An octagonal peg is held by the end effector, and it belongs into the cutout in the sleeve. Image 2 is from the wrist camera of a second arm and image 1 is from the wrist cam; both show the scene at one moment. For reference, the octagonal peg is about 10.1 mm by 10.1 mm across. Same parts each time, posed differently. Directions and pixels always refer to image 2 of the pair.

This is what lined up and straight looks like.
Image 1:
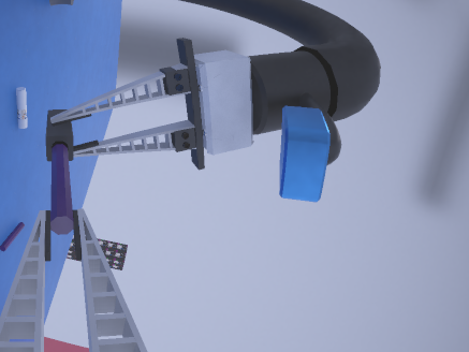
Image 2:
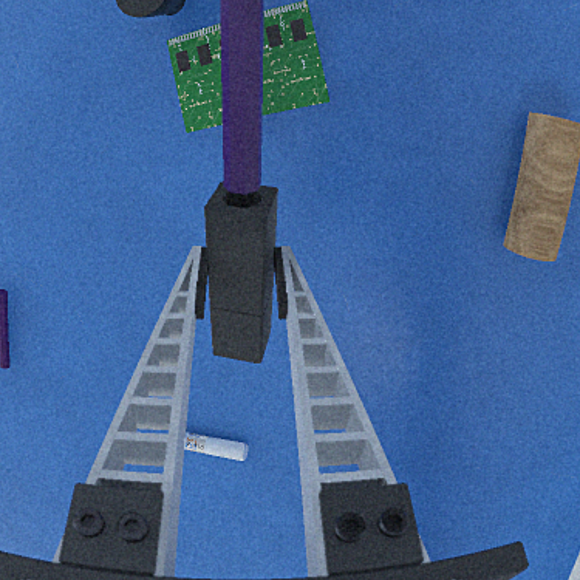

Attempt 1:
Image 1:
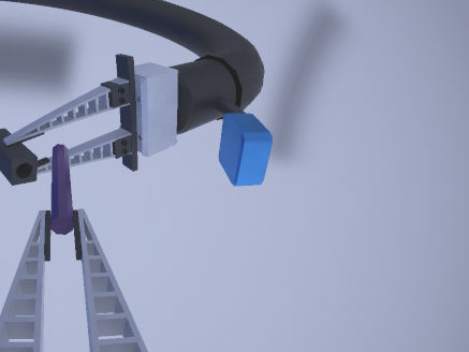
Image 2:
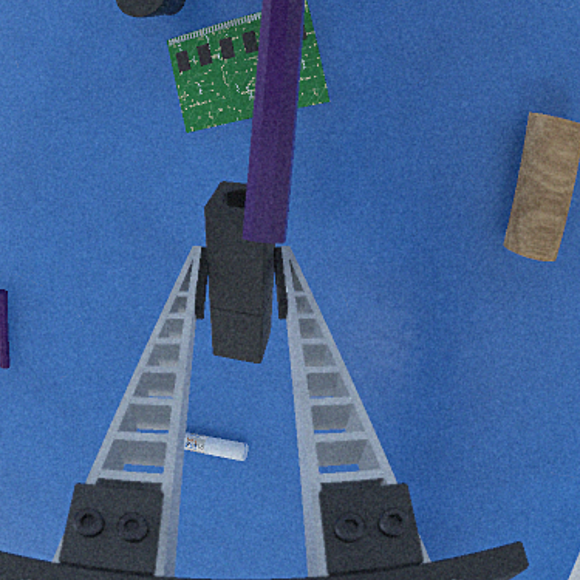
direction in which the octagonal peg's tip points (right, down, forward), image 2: [-0.08, 0.99, 0.12]
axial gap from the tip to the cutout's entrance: 2.6 mm

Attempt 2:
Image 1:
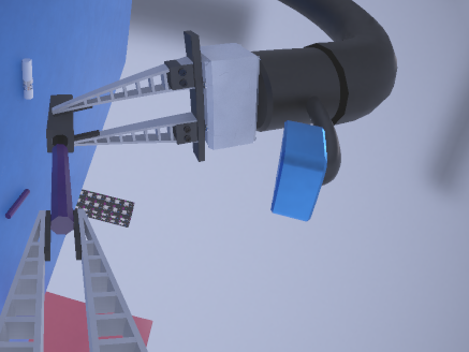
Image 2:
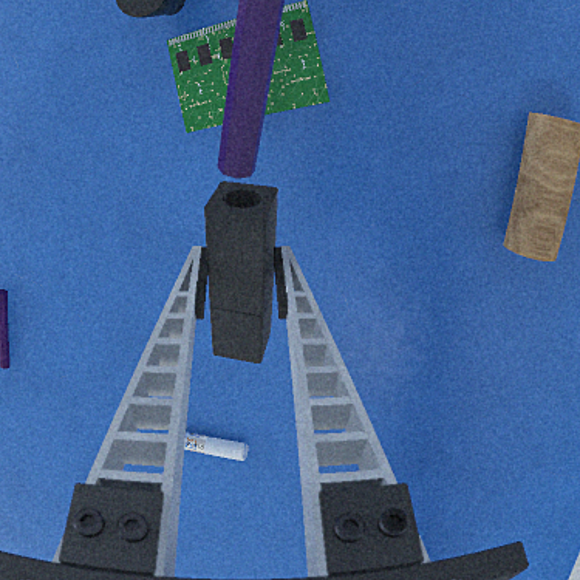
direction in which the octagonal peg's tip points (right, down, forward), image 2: [-0.13, 0.77, 0.62]
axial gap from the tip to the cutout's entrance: 9.2 mm

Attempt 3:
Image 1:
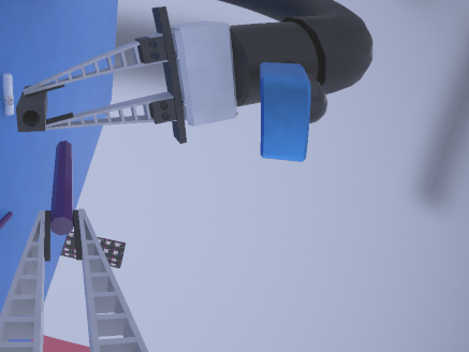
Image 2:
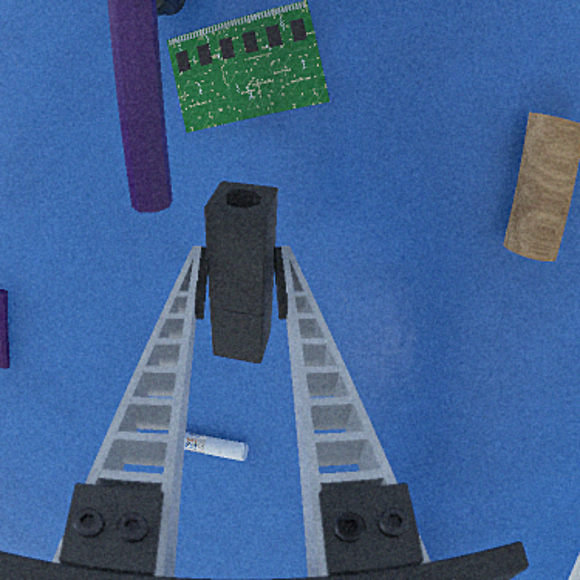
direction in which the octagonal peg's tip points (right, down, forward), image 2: [0.02, 0.85, 0.52]
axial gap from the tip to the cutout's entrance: 7.3 mm

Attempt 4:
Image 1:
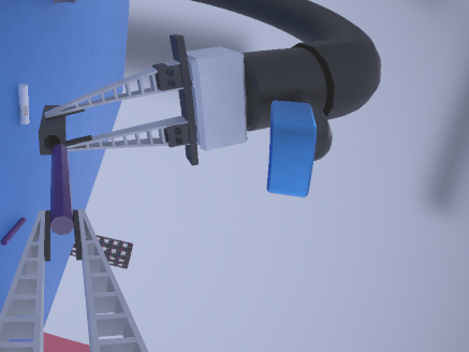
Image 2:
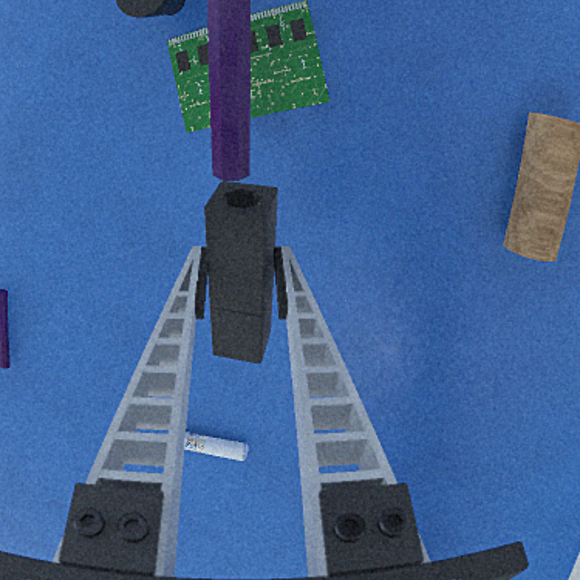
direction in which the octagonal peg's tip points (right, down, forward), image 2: [0.00, 0.81, 0.59]
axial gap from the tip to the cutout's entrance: 10.7 mm

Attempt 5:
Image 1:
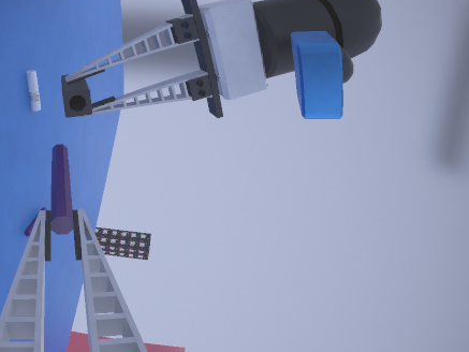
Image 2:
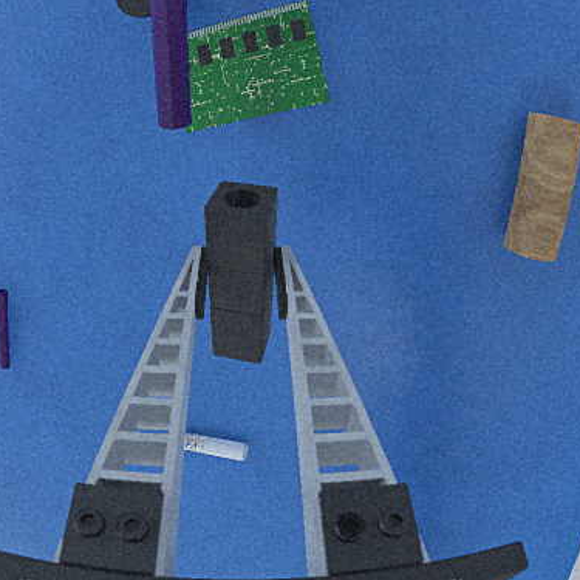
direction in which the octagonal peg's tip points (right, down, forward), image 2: [0.00, 0.83, 0.56]
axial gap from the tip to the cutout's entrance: 15.6 mm
